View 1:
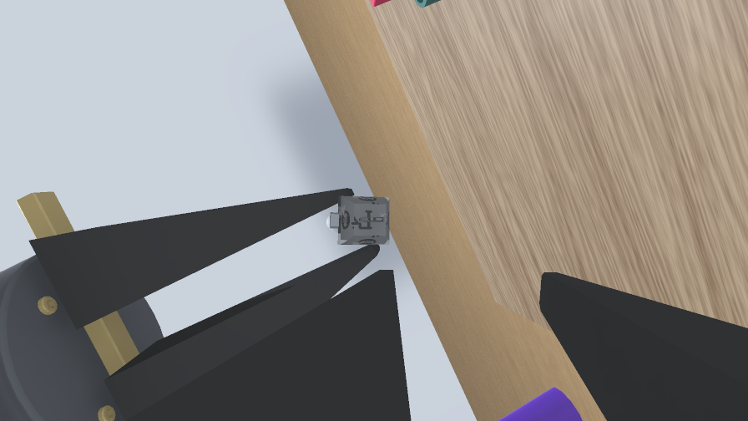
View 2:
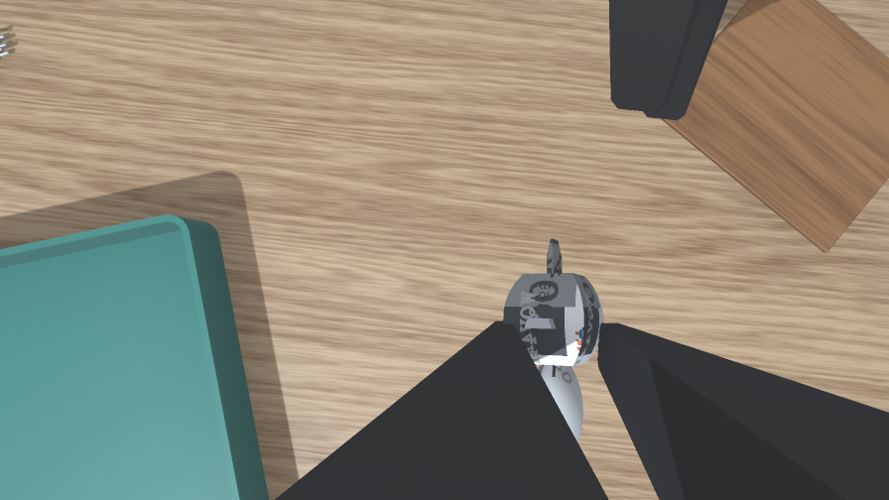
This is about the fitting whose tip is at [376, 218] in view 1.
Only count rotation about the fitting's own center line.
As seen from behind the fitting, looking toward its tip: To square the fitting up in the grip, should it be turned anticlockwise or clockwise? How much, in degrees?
Clockwise, 27°
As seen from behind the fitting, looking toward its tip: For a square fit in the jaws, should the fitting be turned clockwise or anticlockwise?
Clockwise
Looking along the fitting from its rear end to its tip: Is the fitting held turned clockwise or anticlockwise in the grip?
Anticlockwise
